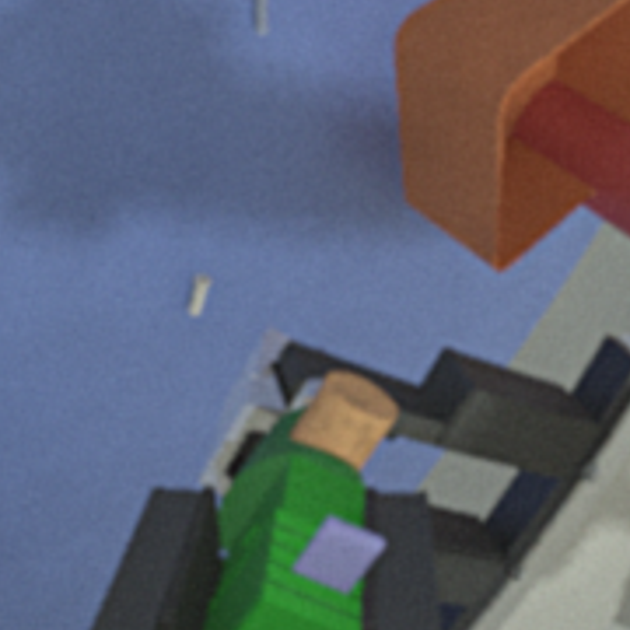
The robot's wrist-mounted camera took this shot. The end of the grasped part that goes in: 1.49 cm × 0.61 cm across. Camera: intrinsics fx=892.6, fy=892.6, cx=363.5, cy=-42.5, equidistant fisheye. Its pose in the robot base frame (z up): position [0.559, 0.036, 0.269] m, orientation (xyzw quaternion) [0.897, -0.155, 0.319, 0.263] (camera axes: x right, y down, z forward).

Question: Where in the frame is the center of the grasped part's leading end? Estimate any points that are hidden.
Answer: [309, 410]
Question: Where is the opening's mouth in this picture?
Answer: [252, 459]
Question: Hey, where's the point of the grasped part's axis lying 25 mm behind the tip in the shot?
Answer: [299, 485]
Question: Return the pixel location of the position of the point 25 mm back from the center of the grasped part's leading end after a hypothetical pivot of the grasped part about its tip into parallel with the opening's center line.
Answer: [300, 484]
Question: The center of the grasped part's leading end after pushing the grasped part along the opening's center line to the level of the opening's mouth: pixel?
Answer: [316, 354]
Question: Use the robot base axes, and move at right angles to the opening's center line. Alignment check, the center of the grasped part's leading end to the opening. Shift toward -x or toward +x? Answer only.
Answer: -x
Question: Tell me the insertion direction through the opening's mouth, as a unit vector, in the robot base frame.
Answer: [0.46, -0.61, -0.64]
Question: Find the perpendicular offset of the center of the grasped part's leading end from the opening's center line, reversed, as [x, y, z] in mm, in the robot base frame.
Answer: [-21.5, -17.8, 1.3]
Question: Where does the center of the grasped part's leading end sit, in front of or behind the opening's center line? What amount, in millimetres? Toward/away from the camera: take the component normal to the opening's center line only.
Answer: 26.6 mm in front
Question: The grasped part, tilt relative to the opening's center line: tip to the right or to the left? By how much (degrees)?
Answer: 0 deg
